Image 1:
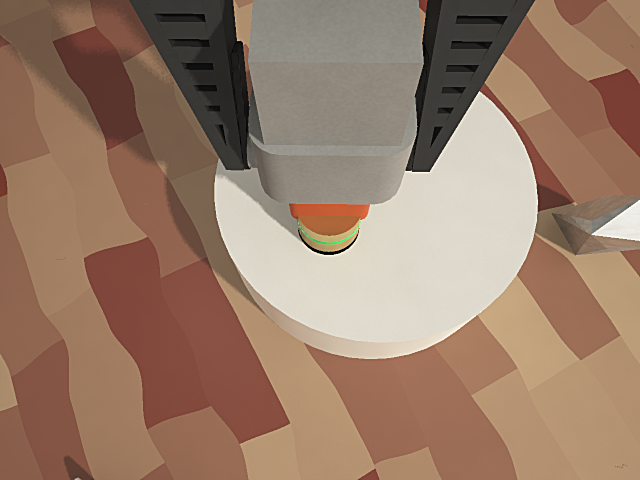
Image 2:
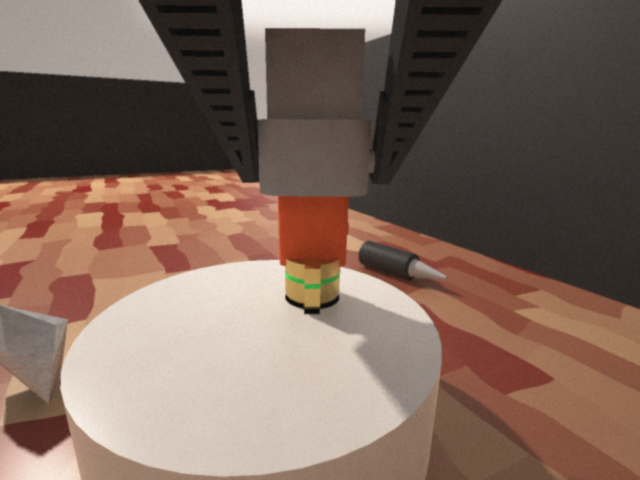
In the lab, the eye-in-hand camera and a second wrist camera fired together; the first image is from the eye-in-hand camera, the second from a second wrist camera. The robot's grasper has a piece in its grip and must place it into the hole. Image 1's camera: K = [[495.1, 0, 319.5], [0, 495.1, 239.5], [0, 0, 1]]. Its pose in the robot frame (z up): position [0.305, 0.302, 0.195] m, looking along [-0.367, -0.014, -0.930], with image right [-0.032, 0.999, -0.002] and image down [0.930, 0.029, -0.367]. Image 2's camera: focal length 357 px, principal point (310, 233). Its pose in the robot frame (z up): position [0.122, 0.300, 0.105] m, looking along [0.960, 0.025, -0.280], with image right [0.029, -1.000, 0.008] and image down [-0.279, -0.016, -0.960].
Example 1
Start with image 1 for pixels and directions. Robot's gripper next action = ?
It's lined up and straight, so push it straight in.
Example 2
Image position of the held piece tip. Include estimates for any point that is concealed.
(328, 223)
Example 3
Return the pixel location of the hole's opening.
(328, 226)
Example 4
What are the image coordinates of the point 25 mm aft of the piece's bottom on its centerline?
(329, 187)
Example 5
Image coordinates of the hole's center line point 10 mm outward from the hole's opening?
(329, 213)
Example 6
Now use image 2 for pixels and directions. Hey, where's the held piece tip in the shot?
(312, 292)
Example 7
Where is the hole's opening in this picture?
(312, 296)
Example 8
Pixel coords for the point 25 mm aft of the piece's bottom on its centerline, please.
(313, 225)
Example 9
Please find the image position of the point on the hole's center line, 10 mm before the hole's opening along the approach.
(312, 271)
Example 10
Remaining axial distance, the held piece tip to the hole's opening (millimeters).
1.8 mm
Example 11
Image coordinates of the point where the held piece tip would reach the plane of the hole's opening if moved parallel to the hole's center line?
(312, 296)
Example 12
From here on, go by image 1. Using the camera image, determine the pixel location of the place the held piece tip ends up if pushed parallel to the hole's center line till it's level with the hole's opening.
(328, 226)
